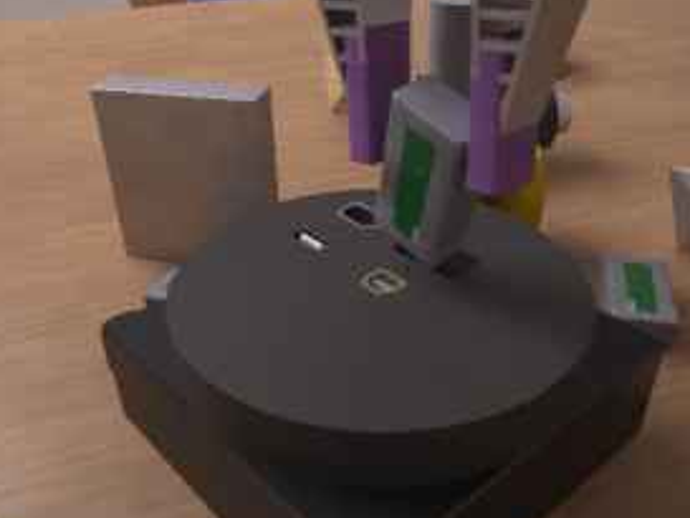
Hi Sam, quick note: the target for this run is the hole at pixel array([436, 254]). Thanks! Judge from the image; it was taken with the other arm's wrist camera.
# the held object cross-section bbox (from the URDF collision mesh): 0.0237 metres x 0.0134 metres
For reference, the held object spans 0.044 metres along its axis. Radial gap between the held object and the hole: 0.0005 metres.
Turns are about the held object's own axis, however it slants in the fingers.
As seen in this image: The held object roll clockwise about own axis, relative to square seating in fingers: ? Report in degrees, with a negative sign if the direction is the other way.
+6
